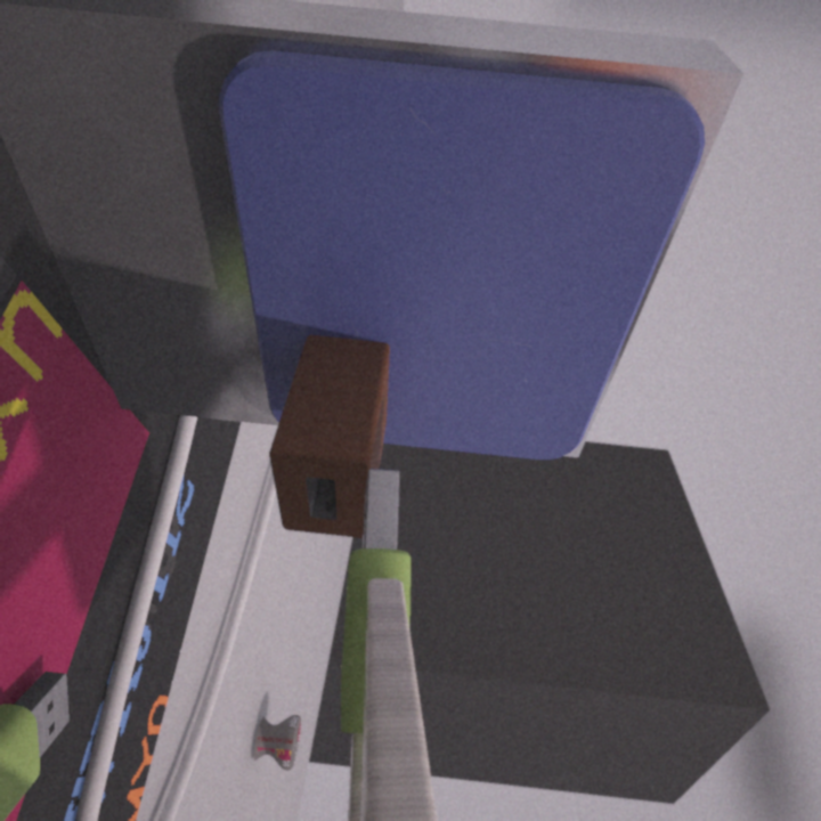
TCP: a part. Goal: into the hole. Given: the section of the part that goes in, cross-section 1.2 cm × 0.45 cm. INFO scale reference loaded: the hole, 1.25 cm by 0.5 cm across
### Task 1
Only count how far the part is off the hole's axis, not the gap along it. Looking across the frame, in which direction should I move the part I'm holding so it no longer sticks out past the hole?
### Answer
To the left.
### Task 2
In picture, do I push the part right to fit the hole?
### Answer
No
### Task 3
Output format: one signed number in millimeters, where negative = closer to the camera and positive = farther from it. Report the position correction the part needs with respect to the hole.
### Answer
15
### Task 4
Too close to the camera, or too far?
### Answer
Too close.
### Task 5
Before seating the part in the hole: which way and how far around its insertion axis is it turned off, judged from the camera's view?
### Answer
clockwise 4°
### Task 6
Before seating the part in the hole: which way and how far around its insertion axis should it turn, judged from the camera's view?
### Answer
counterclockwise 4°
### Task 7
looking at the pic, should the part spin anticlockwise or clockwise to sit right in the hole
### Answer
anticlockwise
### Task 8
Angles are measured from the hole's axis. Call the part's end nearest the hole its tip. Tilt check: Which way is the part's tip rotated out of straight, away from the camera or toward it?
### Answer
The tip is rotated 17° toward the camera.
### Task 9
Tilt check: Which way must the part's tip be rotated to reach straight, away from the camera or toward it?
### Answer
The tip must be rotated 17° away from the camera.
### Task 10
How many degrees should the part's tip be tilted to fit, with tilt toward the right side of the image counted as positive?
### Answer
7°
